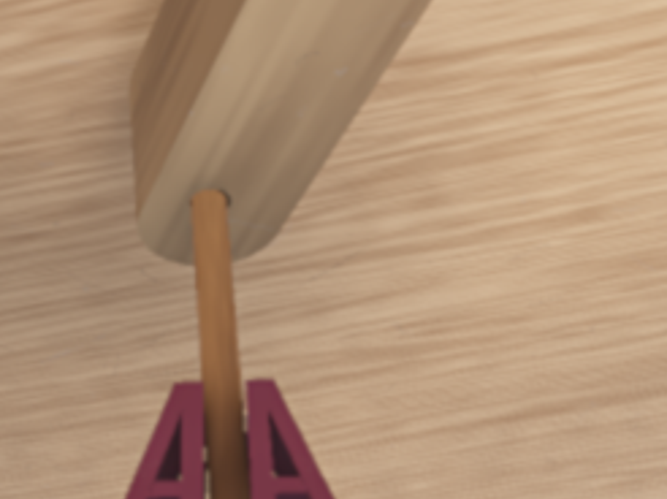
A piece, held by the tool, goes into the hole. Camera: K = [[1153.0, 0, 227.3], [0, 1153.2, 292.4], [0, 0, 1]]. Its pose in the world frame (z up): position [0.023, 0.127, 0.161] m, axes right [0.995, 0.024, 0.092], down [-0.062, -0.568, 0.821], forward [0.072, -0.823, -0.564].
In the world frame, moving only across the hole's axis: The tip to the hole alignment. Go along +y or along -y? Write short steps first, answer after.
Move right ≈ 0.3 mm, along [1.00, 0.08, 0.00]
Move to the far side ≈ 3.7 mm, along [0.08, -1.00, 0.00]
y: 0.3 × 0.08 + 3.7 × -1.0 = -3.7 mm
=> -y

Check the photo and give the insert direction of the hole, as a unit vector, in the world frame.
[0.00, 0.00, -1.00]

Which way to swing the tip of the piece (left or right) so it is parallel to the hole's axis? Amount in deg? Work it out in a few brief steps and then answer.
Tip at (208, 201)
30 mm back along its center line: (222, 399)
If it were straight, that would be at (229, 403)
The difference has a component of 6.6 px left
At about 8.7 px/mm, that's 6.6 / 8.7 = 0.8 mm
Its back end leans asin(0.8 / 30) = 2° that way, so its tip points right
=> 2° left

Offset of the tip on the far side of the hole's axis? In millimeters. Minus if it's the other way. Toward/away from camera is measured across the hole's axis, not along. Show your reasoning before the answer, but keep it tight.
Tip at (208, 201), hole at (210, 202)
Gap along the axis ≈ 2.8 mm
Pushed straight in, it lands at (206, 185)
Its miss has a component of 17.8 px to the near side
Scale that way ≈ 4.79 px/mm
Offset = 17.8 / 4.79 = 3.7 mm
=> -3.7

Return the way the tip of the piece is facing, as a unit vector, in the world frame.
[0.03, -0.03, -1.00]

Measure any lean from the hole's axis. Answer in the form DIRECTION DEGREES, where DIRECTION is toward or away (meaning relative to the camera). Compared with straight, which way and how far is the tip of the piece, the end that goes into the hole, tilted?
away 2

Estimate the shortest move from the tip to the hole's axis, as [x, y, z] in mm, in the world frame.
[0.6, -3.7, 0.0]

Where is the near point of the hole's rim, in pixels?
(209, 189)

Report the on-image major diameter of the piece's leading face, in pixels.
36

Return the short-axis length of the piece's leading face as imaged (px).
23

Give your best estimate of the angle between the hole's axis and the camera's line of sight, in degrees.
51

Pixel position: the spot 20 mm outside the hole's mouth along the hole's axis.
(224, 327)

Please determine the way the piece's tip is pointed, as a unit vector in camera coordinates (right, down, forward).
[-0.06, -0.80, 0.59]

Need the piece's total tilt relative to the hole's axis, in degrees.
3
